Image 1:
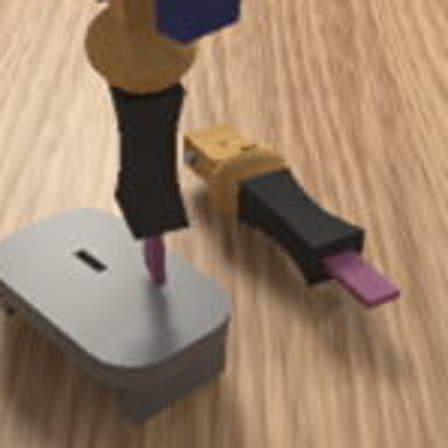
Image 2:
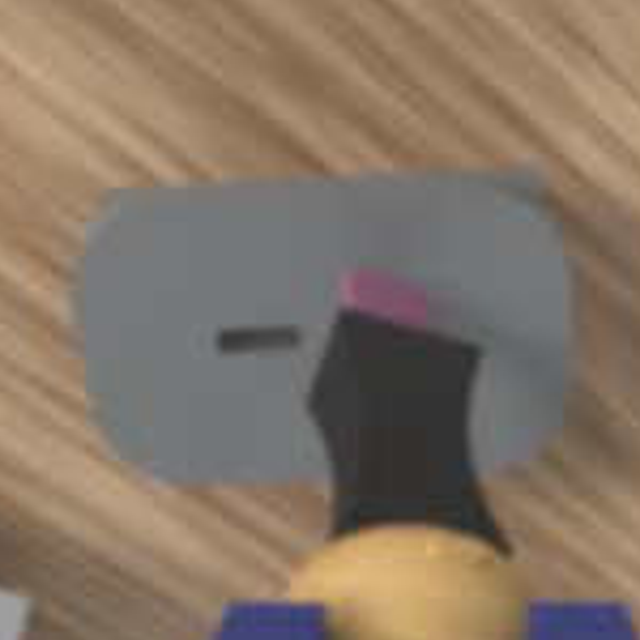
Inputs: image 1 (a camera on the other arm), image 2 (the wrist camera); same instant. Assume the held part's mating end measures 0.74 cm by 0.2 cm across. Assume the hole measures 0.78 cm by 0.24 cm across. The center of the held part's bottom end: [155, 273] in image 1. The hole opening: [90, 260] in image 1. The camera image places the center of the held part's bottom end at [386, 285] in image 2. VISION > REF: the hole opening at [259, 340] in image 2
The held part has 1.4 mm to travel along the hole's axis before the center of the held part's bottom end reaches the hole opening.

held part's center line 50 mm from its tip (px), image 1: [139, 16]
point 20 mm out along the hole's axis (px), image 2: [244, 455]
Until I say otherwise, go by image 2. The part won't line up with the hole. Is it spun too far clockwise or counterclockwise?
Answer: It's spun 23° too far clockwise.
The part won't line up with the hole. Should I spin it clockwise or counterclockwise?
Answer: Spin it 23° counterclockwise.
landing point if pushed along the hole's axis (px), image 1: [155, 279]
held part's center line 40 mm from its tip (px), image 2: [410, 580]
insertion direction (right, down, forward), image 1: [0.00, 0.81, 0.58]
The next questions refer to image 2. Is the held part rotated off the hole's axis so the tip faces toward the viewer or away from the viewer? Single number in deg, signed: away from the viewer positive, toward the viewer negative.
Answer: -5
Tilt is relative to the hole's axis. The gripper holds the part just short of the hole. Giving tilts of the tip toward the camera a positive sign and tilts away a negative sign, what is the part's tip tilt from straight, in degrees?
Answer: +5°
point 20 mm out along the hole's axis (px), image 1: [85, 166]
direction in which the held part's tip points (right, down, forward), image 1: [0.04, 0.76, 0.65]
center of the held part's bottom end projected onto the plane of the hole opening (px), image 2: [386, 278]
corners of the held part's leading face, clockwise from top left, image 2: [349, 263], [429, 287], [421, 307], [342, 283]
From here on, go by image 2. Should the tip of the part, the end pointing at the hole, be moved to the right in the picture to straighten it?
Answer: Yes
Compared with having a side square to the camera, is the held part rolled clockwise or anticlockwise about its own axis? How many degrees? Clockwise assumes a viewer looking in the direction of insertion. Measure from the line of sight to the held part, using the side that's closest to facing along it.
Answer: clockwise, 23°
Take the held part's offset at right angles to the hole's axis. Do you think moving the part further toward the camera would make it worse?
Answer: Yes
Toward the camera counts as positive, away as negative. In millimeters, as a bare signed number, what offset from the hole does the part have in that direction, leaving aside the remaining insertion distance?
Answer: 7.1
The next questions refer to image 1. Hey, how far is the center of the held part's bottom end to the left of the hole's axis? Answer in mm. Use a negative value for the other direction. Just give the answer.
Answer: -11.4
